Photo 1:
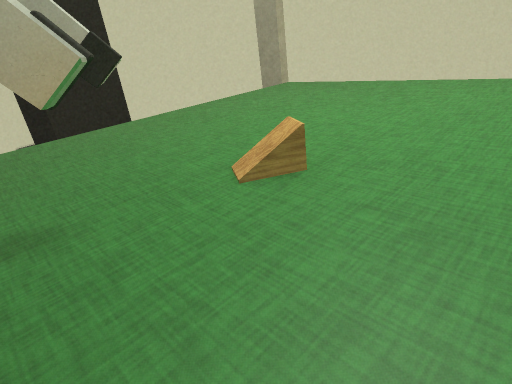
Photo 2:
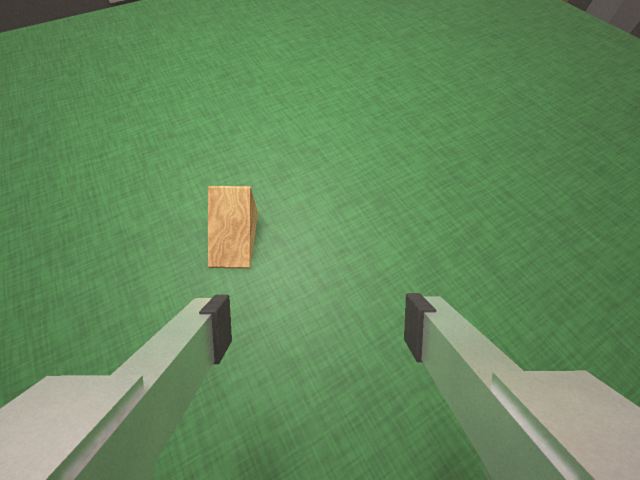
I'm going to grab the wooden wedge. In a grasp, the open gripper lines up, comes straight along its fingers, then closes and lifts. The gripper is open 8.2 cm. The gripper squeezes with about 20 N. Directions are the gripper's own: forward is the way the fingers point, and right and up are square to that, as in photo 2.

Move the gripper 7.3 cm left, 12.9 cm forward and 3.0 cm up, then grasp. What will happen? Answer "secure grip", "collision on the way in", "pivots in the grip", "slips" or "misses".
secure grip

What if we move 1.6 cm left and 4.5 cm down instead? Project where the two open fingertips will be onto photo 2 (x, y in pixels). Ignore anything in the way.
[203, 403] and [368, 402]

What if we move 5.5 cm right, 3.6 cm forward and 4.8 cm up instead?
[342, 209] and [488, 208]

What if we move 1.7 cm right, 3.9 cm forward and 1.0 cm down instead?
[277, 307] and [413, 306]

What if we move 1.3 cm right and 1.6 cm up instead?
[256, 285] and [433, 284]

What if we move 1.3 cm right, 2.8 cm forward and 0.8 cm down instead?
[269, 310] and [413, 309]

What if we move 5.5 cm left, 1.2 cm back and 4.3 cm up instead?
[82, 231] and [283, 230]

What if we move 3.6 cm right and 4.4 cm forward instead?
[309, 288] and [442, 287]

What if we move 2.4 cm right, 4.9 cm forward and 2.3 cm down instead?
[291, 320] and [419, 319]
